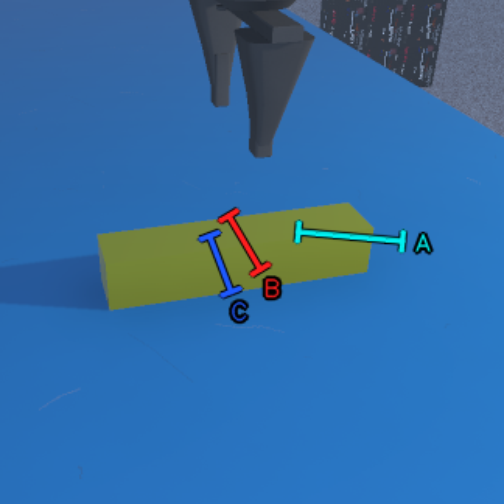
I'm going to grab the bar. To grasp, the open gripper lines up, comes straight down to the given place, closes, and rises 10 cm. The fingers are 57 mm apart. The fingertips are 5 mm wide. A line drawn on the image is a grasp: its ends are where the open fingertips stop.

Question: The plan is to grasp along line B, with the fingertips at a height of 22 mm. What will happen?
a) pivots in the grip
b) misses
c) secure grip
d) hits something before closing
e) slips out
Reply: c
